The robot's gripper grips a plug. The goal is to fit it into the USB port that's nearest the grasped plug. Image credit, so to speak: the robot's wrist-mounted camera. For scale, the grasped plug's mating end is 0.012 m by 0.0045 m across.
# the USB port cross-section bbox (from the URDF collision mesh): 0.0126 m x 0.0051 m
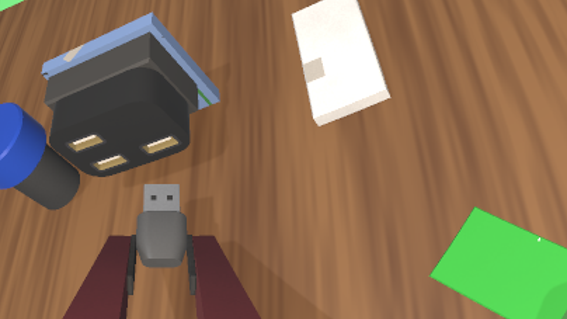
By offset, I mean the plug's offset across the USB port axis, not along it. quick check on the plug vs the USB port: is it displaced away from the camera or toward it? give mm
away from the camera, 1.7 mm
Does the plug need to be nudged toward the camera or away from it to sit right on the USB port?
Toward it
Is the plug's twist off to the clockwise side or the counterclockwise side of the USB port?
clockwise
